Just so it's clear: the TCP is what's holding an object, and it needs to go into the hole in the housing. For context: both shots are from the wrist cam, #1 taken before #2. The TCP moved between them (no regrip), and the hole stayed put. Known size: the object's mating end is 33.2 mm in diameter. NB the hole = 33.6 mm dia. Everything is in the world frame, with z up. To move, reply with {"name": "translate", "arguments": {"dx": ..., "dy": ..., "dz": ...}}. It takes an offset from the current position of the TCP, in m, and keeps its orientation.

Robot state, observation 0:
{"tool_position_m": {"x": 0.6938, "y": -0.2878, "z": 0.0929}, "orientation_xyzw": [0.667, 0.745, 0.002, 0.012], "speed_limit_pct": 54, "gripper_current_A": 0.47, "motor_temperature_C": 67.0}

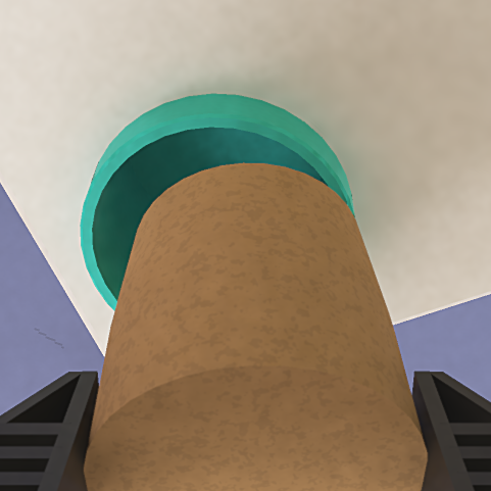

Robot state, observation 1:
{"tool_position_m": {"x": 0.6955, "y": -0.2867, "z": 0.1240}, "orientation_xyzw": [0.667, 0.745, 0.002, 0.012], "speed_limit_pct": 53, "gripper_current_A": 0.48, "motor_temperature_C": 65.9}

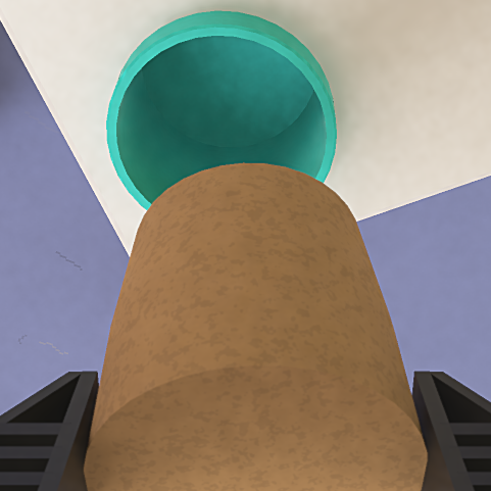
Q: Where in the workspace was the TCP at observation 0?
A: {"x": 0.6938, "y": -0.2878, "z": 0.0929}
